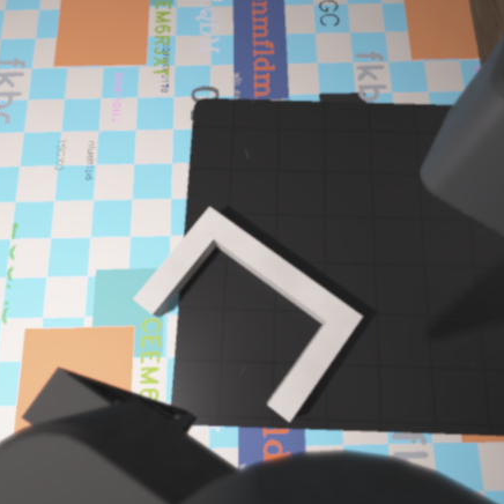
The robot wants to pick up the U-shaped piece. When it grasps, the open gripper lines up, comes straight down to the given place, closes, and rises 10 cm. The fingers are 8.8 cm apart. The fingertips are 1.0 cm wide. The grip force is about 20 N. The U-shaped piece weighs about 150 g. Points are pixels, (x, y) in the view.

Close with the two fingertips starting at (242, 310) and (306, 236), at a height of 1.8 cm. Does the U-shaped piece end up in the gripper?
Yes.
